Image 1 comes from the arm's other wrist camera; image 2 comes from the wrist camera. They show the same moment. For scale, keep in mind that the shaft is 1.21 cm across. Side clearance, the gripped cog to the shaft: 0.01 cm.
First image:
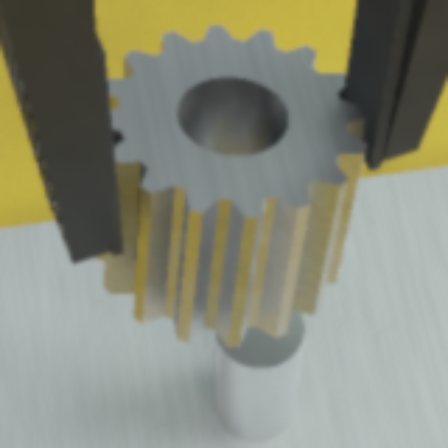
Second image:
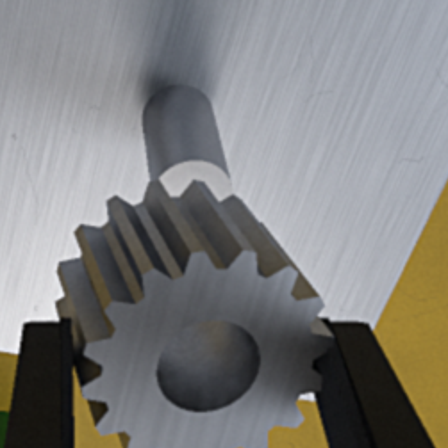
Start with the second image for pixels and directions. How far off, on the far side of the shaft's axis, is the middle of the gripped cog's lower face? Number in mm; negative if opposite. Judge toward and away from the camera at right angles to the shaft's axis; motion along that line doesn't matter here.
-2.1
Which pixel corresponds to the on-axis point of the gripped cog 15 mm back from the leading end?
(193, 338)
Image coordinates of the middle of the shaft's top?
(192, 196)
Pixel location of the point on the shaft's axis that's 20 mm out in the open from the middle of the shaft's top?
(207, 271)
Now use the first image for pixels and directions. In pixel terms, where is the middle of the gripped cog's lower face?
(217, 248)
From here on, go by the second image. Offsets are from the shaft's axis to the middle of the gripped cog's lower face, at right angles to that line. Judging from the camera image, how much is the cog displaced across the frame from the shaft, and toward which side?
5.8 mm toward the left
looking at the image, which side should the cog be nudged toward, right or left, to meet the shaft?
right
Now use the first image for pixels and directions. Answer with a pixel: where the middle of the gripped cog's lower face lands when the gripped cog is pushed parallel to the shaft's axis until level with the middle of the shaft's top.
(215, 337)
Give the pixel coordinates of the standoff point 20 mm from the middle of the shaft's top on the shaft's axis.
(265, 255)
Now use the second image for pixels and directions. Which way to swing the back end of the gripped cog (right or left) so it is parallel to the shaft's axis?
Left
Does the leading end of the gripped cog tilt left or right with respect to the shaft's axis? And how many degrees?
Left, 10 deg
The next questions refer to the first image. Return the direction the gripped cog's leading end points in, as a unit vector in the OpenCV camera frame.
[-0.08, 0.63, 0.77]
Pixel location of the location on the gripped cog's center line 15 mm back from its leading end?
(227, 161)
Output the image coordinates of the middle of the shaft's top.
(260, 328)
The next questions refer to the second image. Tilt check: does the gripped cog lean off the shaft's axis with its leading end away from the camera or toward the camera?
Away
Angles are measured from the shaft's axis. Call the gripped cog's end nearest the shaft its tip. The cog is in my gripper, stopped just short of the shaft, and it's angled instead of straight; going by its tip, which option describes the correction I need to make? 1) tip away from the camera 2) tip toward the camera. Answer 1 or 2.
2
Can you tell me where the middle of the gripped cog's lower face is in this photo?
(165, 284)
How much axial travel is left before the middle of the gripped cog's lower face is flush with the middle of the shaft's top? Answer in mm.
24.3 mm
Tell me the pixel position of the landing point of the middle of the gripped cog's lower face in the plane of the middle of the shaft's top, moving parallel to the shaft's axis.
(152, 191)
